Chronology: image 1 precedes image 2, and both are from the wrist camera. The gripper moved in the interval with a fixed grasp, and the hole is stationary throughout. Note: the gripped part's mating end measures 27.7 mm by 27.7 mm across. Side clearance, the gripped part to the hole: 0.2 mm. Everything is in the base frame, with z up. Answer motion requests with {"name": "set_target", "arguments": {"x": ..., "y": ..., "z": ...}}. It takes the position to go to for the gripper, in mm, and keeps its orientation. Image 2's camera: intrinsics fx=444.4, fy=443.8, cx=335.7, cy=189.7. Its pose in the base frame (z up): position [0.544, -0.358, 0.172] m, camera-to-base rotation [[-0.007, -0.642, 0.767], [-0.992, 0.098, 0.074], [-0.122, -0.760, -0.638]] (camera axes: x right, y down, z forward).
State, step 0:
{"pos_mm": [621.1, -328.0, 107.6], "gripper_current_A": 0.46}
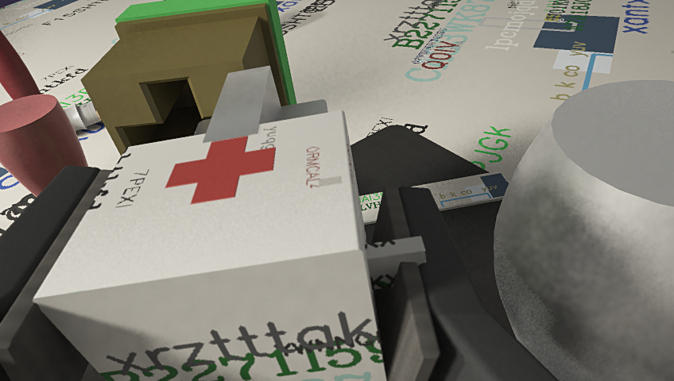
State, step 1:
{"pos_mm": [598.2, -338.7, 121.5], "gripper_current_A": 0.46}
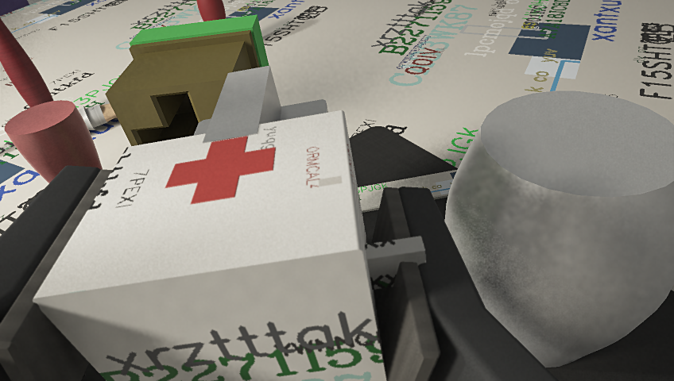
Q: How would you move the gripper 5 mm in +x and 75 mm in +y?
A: {"name": "set_target", "arguments": {"x": 603.2, "y": -263.7, "z": 121.5}}
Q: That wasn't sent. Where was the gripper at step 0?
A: [621.1, -328.0, 107.6]
